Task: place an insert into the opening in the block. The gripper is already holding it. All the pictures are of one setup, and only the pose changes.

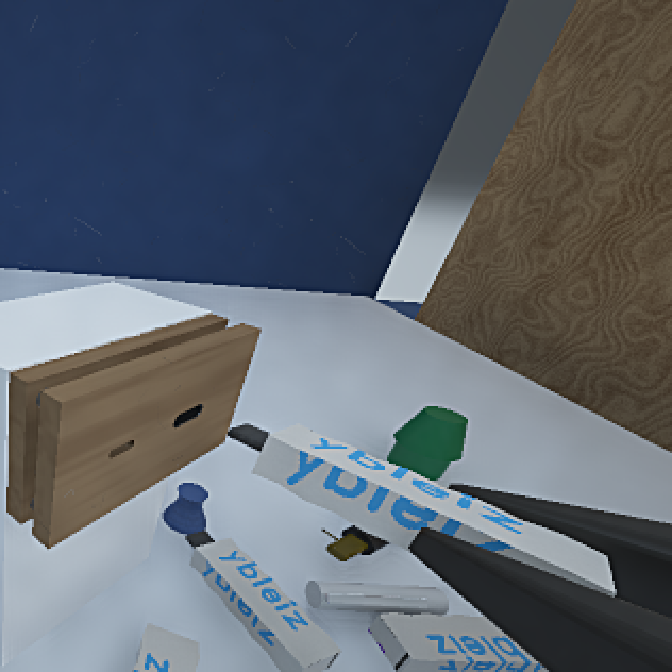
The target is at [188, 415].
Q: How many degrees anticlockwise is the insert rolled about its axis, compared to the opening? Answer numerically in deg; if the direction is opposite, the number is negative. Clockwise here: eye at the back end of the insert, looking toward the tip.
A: -10

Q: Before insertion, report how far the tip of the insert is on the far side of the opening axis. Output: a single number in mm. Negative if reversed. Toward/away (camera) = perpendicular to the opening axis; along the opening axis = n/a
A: 5.0

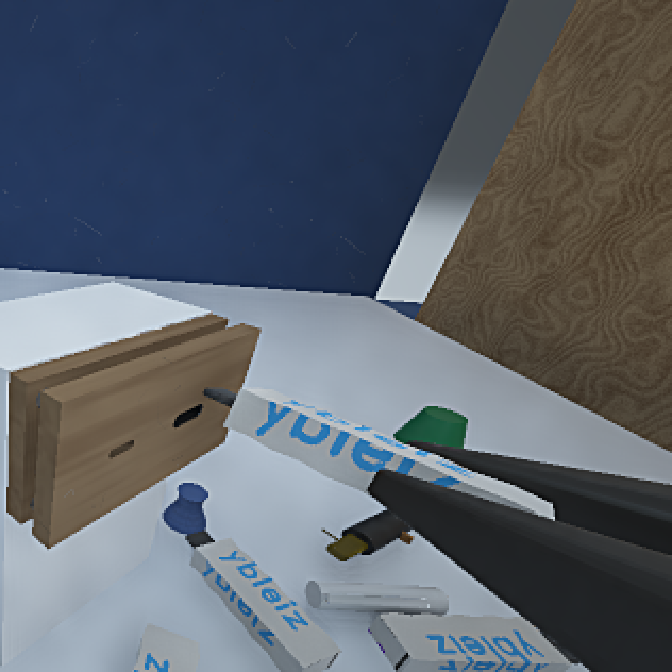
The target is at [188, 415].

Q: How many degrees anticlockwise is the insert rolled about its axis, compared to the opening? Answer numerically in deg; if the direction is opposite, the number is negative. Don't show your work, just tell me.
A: -16

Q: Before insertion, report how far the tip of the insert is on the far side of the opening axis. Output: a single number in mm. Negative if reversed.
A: 3.8

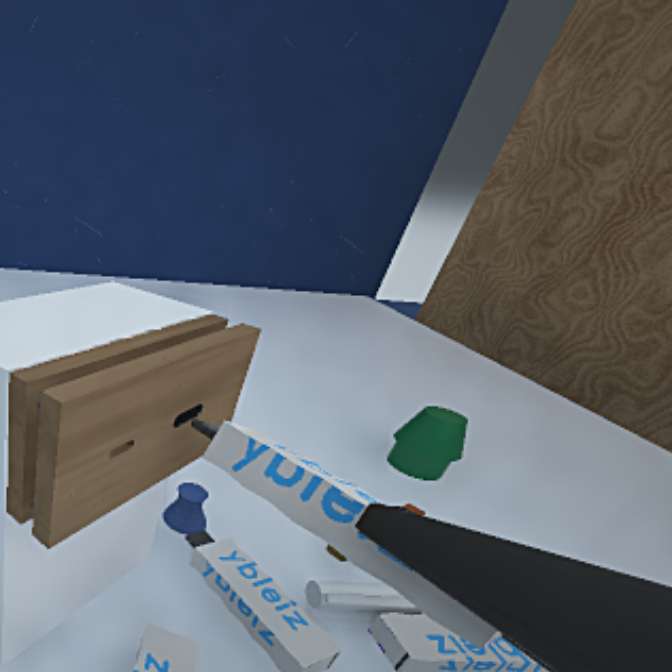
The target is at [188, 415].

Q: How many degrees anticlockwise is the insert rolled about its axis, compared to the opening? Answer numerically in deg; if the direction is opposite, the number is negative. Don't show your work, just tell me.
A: -24

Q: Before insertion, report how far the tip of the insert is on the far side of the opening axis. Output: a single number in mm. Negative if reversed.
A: -0.2

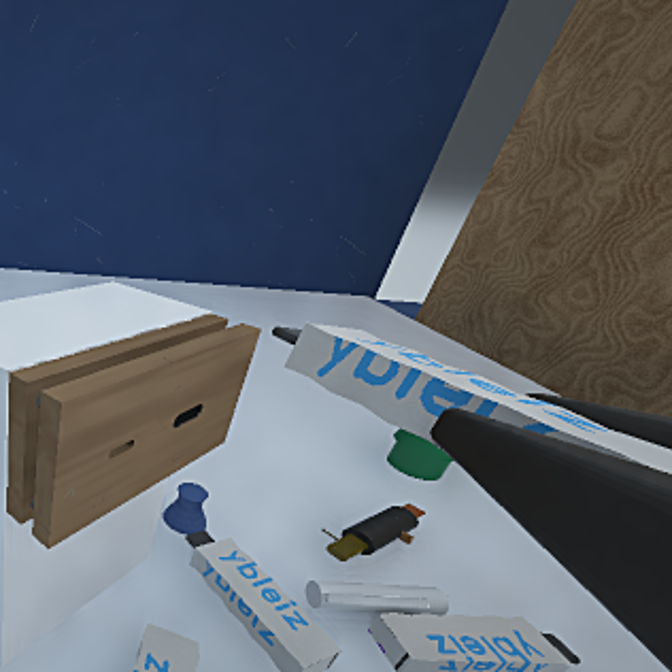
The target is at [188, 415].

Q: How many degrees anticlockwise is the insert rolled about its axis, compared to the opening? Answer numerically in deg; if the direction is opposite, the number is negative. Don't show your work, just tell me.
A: -9

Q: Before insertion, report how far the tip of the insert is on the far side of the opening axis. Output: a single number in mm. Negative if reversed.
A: 4.0

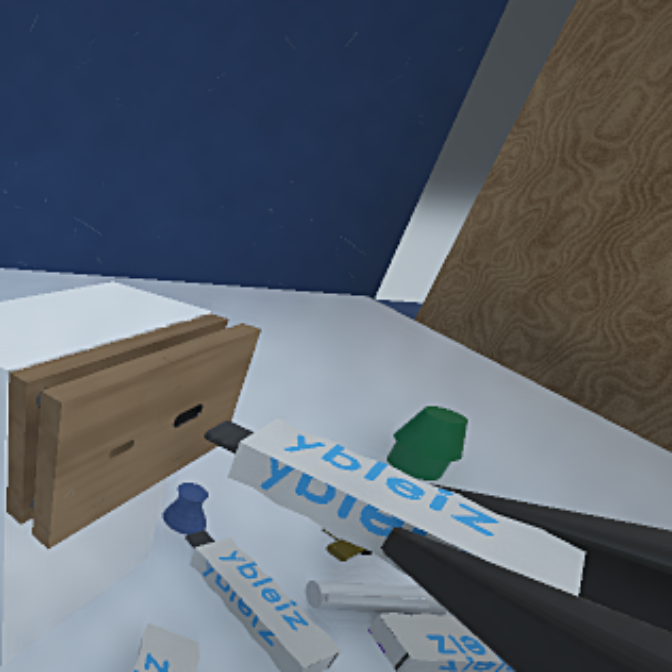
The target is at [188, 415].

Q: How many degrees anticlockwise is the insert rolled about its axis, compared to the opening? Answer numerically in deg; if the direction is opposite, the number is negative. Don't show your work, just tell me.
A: 0

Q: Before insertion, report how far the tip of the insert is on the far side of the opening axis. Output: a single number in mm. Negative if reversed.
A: 0.0

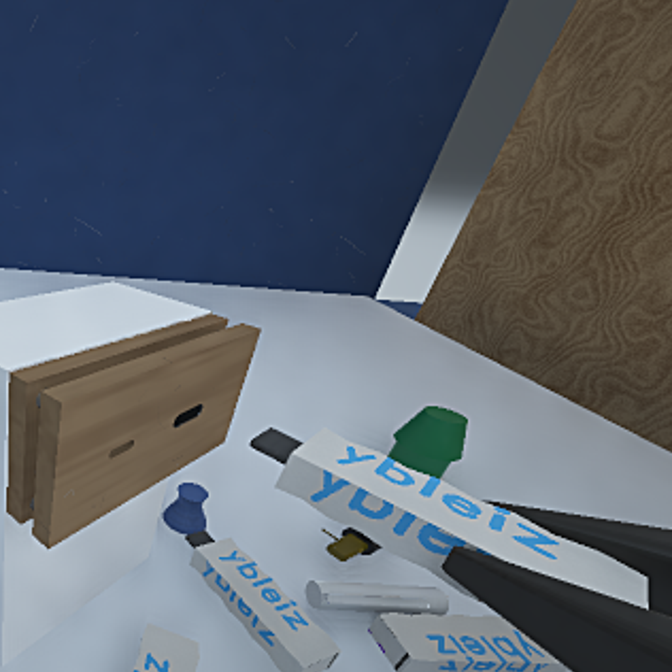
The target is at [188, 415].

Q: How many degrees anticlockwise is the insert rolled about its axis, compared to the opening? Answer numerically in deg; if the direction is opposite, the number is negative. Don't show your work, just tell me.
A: 0

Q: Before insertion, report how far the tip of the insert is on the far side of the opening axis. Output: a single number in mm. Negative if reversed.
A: 6.5

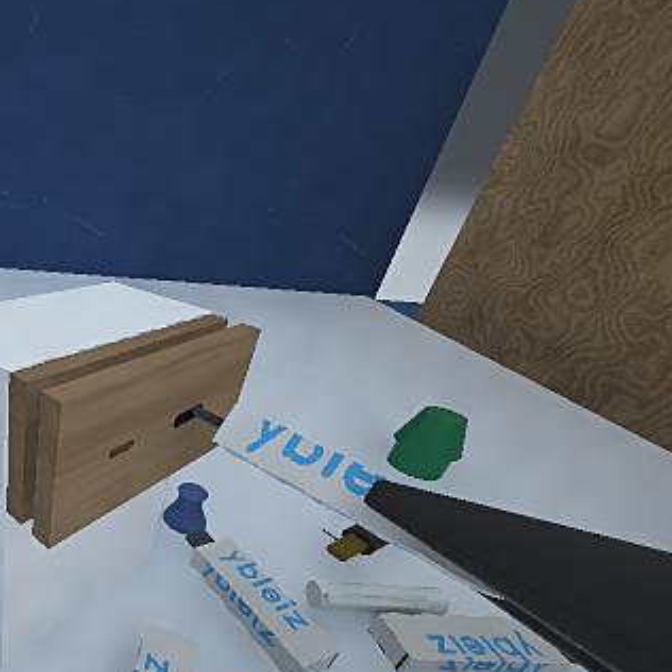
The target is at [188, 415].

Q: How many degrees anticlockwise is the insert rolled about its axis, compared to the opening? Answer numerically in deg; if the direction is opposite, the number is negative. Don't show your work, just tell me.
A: -35

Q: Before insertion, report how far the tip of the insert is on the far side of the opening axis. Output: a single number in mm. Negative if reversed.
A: 0.2

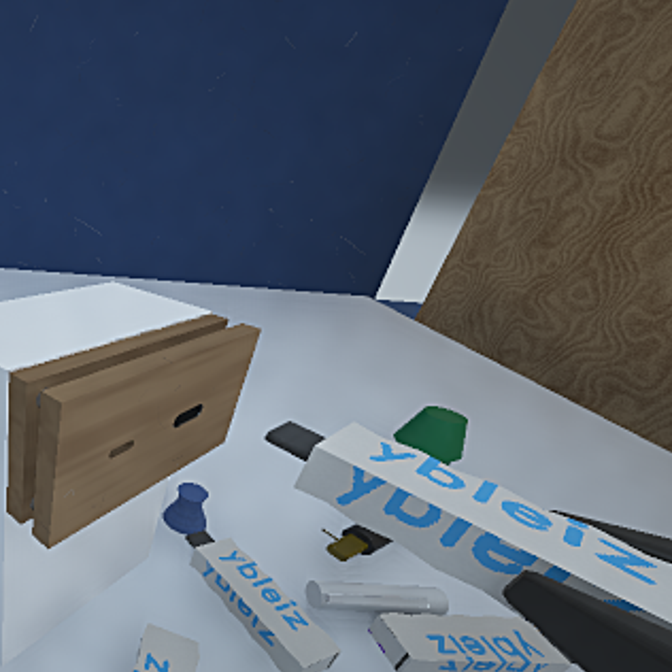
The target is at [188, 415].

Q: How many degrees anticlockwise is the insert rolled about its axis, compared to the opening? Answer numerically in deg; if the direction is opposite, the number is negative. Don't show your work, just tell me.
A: -2

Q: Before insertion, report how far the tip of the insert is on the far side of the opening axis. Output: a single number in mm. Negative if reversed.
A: -9.4
